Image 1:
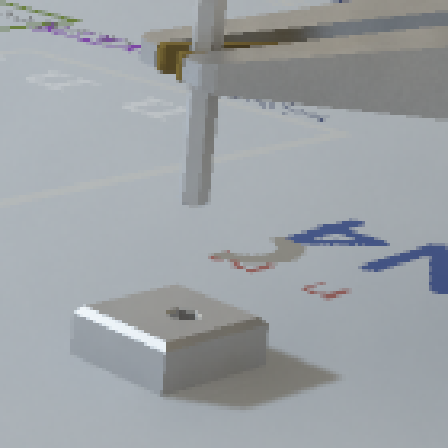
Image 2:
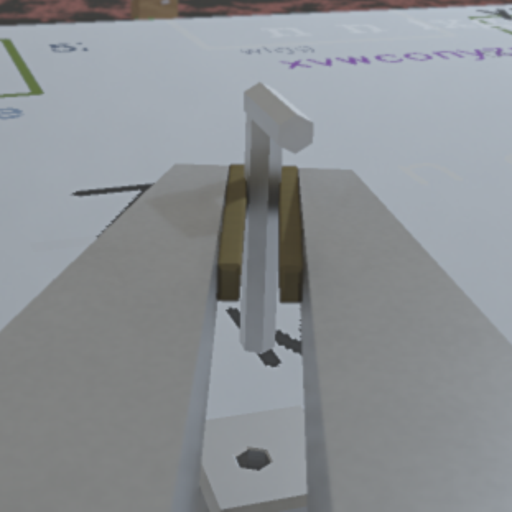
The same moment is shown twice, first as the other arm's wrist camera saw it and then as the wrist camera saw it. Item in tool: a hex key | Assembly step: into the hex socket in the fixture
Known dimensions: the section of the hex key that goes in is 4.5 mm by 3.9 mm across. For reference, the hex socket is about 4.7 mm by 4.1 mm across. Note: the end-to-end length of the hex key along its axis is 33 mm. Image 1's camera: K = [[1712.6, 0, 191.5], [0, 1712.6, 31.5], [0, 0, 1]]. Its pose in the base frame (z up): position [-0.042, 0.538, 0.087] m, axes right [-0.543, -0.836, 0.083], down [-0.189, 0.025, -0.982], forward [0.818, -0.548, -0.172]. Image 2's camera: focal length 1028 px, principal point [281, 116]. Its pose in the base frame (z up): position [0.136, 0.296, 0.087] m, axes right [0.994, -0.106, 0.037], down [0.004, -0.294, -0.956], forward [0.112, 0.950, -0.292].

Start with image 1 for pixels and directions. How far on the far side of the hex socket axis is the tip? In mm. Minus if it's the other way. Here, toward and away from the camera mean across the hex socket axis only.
0.0
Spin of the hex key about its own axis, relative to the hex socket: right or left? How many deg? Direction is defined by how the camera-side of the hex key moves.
0°
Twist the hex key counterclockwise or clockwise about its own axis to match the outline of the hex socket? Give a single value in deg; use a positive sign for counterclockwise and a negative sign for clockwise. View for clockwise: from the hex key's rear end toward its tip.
0
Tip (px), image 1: [193, 202]
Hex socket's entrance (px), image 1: [183, 314]
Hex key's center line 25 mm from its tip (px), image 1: [208, 25]
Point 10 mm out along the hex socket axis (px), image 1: [189, 245]
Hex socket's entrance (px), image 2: [253, 458]
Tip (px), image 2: [257, 346]
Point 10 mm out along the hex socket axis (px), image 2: [255, 389]
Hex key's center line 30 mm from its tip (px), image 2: [264, 112]
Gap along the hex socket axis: 16.1 mm
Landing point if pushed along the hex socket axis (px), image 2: [253, 458]
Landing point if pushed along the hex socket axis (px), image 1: [183, 314]
